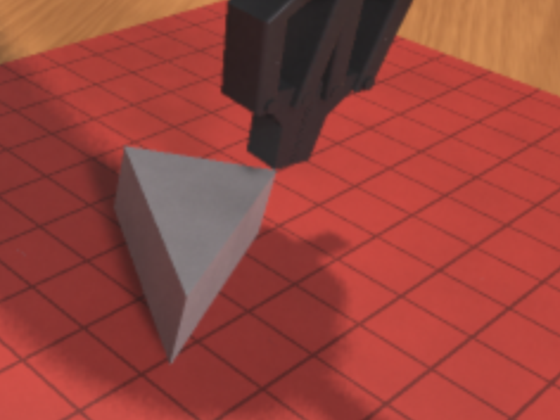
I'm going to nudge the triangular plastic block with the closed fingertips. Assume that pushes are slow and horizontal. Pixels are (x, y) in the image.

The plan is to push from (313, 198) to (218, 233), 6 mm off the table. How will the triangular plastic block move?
It slides along with almost no turn.

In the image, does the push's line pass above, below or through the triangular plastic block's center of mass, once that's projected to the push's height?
Through it

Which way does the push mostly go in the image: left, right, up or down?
left
